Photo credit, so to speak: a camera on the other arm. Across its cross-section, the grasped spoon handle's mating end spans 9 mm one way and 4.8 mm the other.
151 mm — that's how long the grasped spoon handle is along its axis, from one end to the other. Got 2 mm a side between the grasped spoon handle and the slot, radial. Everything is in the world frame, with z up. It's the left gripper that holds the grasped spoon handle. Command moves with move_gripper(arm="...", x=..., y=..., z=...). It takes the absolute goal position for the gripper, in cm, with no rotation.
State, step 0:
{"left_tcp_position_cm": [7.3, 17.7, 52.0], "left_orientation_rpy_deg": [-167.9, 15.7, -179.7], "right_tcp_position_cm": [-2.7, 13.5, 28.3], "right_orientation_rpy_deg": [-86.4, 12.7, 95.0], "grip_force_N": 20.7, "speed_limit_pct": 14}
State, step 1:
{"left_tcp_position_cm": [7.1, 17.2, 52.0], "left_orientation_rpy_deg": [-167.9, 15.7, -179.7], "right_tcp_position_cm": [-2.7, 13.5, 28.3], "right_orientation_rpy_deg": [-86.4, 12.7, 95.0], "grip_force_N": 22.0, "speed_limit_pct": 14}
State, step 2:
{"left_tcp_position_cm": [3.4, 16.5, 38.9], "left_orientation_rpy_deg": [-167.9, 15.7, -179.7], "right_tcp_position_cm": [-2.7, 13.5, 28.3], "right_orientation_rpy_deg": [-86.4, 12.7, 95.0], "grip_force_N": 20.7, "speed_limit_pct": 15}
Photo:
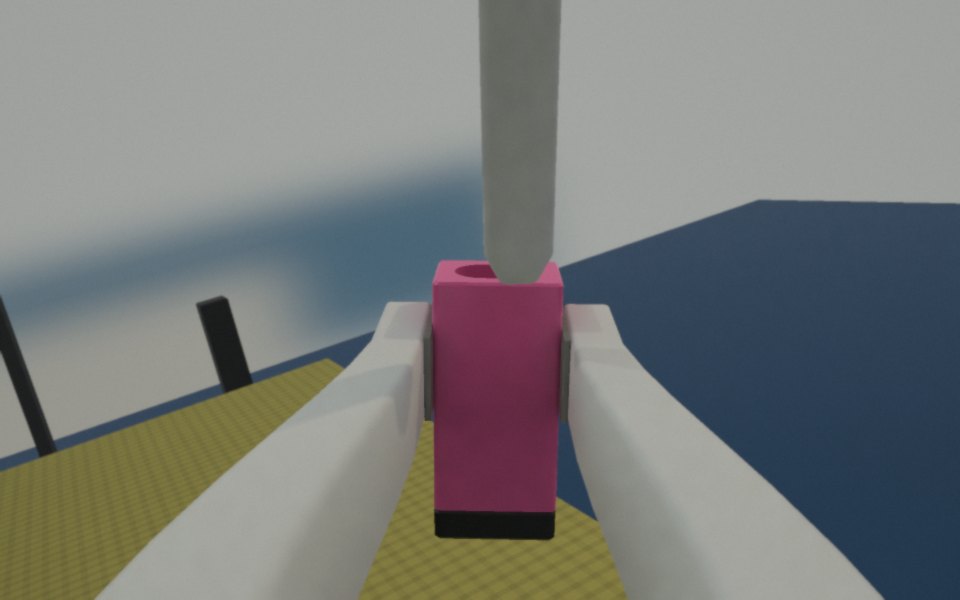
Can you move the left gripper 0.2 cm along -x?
move_gripper(arm="left", x=3.2, y=16.5, z=38.9)
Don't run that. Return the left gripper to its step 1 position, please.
move_gripper(arm="left", x=7.1, y=17.2, z=52.0)
